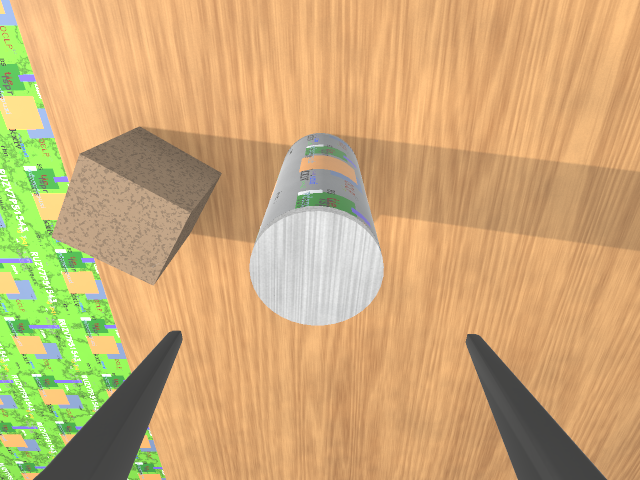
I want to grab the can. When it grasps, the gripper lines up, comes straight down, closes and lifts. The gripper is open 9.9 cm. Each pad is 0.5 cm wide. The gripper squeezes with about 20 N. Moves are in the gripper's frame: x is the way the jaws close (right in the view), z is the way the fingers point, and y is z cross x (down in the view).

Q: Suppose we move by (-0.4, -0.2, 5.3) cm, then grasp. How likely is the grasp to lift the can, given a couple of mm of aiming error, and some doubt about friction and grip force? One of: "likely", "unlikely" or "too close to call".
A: likely

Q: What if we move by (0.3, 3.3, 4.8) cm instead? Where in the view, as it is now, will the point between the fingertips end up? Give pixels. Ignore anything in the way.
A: (329, 322)

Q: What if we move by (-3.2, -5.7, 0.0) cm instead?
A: (209, 177)
